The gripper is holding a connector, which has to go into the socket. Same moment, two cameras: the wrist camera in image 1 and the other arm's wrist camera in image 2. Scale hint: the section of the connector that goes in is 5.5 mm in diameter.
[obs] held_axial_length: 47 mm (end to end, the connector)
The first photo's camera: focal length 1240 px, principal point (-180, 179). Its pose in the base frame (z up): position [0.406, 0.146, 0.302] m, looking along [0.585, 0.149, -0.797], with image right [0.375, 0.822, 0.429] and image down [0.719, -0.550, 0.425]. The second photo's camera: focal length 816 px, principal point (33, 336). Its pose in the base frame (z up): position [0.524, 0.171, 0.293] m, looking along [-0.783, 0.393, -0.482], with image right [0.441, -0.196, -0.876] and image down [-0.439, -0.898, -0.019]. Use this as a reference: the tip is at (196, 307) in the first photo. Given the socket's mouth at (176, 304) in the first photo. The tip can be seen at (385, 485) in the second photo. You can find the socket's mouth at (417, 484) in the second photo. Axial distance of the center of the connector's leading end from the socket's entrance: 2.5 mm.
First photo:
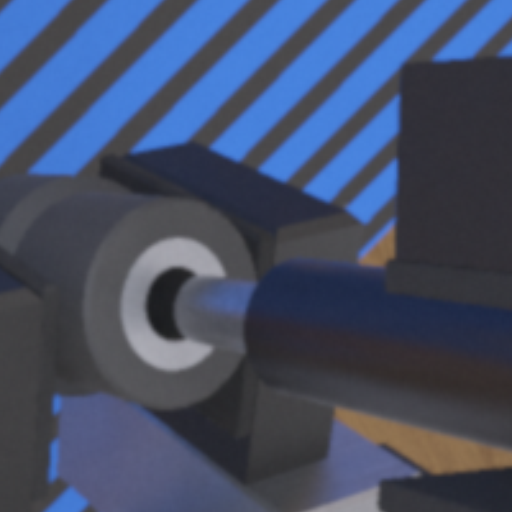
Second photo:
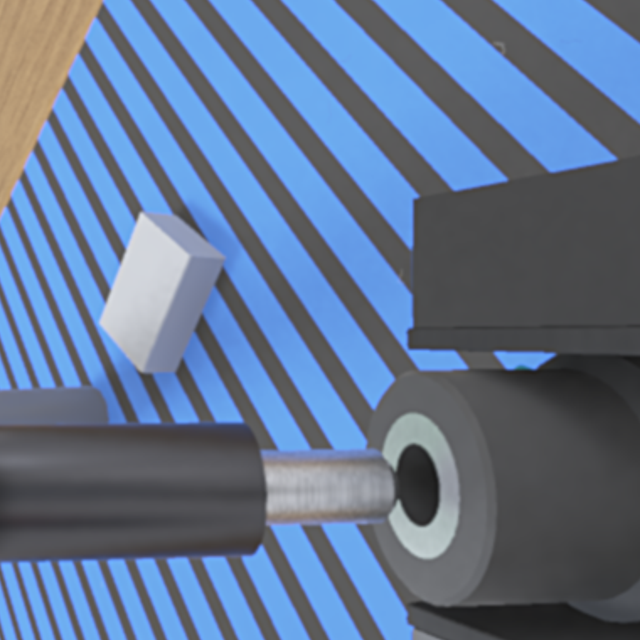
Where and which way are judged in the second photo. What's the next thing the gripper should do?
It's lined up and straight, so guide it straight in.
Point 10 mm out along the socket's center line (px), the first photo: (263, 320)
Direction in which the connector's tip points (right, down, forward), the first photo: [-0.38, -0.03, 0.92]
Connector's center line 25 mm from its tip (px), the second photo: (55, 491)
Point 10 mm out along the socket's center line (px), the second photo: (288, 487)
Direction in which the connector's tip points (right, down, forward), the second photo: [1.00, 0.00, 0.08]
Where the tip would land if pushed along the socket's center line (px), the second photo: (417, 484)
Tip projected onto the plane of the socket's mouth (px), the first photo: (176, 304)
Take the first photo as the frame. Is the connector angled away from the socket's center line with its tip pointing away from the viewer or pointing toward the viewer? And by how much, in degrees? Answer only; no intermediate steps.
0 degrees
